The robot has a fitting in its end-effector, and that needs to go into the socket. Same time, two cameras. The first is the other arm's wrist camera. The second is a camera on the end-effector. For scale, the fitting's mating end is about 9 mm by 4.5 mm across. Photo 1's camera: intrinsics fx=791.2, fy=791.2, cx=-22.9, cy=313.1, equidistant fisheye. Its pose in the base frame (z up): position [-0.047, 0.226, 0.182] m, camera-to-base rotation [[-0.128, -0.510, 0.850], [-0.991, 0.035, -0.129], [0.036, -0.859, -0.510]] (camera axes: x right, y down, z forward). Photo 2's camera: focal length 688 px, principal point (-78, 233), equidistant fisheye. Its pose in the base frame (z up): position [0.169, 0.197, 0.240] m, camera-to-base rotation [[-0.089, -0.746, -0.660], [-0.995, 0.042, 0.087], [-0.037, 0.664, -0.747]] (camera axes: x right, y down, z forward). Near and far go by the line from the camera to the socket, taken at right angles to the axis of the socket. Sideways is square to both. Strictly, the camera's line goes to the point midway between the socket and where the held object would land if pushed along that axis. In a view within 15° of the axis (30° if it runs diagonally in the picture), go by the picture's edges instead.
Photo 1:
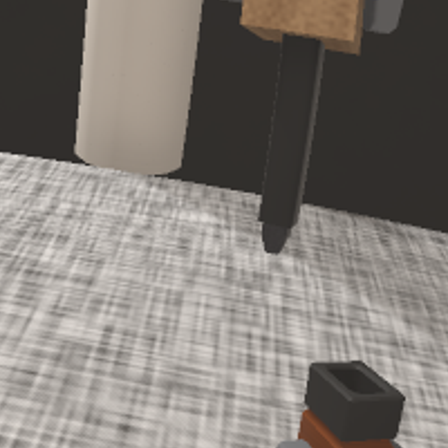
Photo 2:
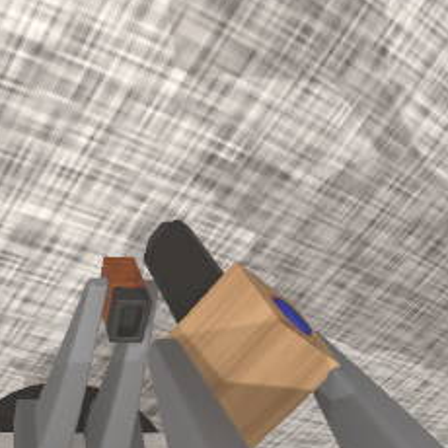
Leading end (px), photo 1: (273, 251)
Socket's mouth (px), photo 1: (357, 378)
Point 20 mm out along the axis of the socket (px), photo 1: (377, 243)
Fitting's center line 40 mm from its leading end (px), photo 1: (306, 27)
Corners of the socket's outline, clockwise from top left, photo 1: (325, 365), (357, 364), (390, 391), (356, 393)
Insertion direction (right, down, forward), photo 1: [-0.01, 0.95, 0.31]
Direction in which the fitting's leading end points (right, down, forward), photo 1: [-0.09, 0.95, 0.31]
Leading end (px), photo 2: (159, 232)
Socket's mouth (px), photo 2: (130, 322)
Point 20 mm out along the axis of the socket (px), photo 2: (146, 371)
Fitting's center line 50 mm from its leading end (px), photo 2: (247, 374)
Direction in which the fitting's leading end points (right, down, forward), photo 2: [-0.03, -0.49, 0.87]
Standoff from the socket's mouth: 10.7 mm
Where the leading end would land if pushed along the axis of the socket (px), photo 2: (148, 211)
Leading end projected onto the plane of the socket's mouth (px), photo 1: (266, 308)
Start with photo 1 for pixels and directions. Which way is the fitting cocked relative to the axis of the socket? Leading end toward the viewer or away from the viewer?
Toward
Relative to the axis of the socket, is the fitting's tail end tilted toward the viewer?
No
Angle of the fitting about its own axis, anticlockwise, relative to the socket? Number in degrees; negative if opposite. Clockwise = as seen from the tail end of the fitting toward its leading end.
-32
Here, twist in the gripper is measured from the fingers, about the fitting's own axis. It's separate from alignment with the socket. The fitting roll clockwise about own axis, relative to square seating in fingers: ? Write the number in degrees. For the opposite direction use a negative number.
32
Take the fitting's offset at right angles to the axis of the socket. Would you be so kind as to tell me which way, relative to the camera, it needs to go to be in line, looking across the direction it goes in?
Toward the camera
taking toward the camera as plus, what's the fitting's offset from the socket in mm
-28.8 mm
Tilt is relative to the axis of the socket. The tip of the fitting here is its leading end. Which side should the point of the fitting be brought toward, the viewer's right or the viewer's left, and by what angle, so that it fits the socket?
The viewer's right, 4°
